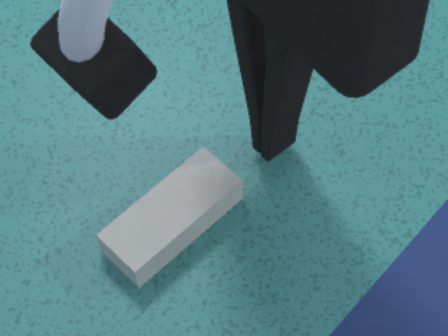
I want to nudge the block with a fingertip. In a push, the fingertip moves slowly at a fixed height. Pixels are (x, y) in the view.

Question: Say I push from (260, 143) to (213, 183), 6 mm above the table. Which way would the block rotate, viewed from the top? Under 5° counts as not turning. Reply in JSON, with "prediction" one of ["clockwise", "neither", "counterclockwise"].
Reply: {"prediction": "neither"}
